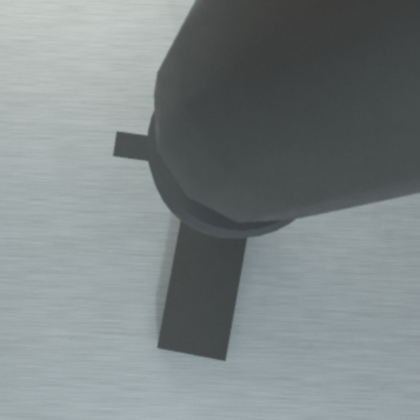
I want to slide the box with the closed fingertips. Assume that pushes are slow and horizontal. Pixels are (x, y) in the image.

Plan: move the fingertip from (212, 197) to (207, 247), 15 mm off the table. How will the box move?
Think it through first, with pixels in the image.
In the image, it goes mostly down.
The center of mass is at (202, 287).
The push's line passes through the center of mass.
Pushing down, through the center of mass, slides it with almost no turn.
Answer: It slides along with almost no turn.
